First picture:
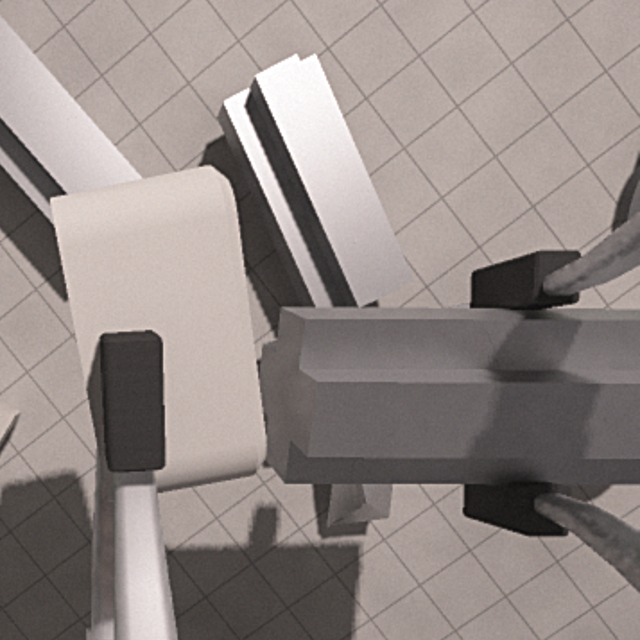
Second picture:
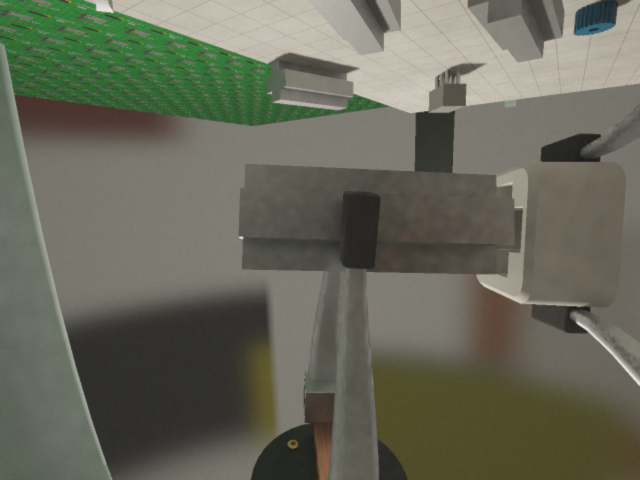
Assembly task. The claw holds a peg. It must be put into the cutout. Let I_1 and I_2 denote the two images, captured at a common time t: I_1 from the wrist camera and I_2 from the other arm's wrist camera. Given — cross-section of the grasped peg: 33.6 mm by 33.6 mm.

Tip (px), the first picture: (282, 394)
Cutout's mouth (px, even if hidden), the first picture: (221, 338)
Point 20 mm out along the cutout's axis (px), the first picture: (321, 318)
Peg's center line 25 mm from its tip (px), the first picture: (403, 395)
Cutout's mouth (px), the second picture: (501, 229)
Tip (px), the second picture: (484, 226)
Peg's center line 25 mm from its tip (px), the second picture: (416, 224)
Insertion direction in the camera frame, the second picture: [0.99, 0.03, -0.11]
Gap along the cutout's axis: 11.0 mm
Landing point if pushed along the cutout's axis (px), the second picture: (517, 227)
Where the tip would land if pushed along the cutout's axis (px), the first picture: (229, 404)
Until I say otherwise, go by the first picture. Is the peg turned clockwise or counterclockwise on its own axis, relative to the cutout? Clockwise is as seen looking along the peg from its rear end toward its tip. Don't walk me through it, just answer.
Counterclockwise
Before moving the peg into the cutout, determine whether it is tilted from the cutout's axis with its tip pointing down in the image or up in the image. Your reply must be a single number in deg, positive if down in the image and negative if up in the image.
-11
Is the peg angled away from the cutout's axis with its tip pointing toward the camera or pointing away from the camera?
Toward
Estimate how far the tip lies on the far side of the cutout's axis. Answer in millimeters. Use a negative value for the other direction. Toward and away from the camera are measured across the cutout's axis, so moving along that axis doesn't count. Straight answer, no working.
3.6
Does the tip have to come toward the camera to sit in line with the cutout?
Yes
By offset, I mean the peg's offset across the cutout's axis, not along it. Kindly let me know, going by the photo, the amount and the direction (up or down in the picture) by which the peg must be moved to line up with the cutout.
Up, 13.5 mm
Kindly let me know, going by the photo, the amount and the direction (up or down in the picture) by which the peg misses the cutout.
Down, 13.5 mm
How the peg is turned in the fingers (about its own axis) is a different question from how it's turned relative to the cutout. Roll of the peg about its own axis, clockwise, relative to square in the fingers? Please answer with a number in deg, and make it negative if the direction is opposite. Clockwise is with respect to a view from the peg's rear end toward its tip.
-16
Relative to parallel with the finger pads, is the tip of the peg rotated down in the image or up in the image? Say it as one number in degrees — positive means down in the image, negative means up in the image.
0
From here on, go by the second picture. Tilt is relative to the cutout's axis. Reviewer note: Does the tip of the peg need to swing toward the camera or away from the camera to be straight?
The tip needs to swing 11° toward the camera.
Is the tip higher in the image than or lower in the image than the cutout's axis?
Higher
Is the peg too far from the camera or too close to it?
Too close to the camera, by 14.0 mm.
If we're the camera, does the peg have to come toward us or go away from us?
away from us
